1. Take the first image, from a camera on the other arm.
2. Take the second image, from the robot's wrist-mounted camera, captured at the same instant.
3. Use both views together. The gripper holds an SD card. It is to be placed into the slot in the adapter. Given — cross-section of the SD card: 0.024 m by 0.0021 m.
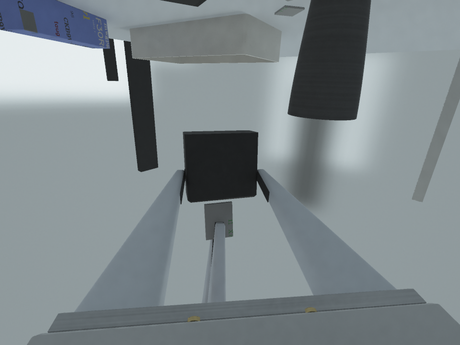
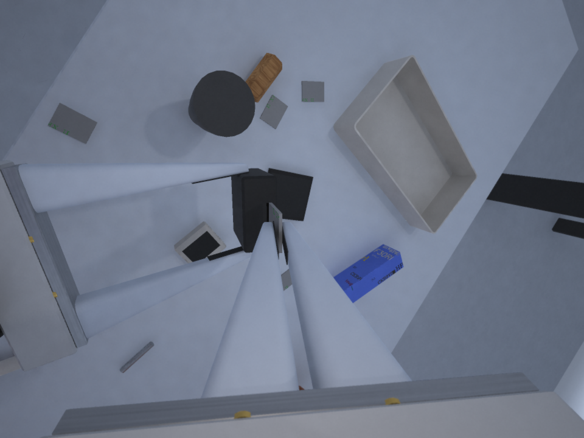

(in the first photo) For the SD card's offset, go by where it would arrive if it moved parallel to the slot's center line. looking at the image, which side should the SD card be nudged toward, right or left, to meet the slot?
left
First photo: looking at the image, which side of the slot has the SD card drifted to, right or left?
right
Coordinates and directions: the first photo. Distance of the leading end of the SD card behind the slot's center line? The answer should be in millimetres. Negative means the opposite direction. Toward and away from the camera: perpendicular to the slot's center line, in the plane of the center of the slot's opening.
-1
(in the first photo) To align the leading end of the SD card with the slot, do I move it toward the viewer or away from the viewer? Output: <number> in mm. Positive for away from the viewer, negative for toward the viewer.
1
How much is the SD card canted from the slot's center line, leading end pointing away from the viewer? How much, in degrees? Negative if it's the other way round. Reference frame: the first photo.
4
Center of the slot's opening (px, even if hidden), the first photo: (215, 193)
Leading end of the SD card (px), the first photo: (218, 202)
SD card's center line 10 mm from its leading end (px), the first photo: (218, 214)
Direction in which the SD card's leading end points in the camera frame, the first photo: [-0.03, -0.98, -0.18]
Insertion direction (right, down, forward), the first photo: [0.00, -0.97, -0.25]
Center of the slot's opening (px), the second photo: (268, 219)
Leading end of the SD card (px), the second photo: (270, 219)
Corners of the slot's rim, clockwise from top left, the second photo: (266, 202), (270, 202), (270, 236), (266, 236)
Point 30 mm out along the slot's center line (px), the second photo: (280, 232)
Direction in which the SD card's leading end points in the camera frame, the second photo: [-0.25, -0.25, 0.93]
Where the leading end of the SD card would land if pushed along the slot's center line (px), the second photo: (267, 216)
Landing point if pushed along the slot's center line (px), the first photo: (218, 193)
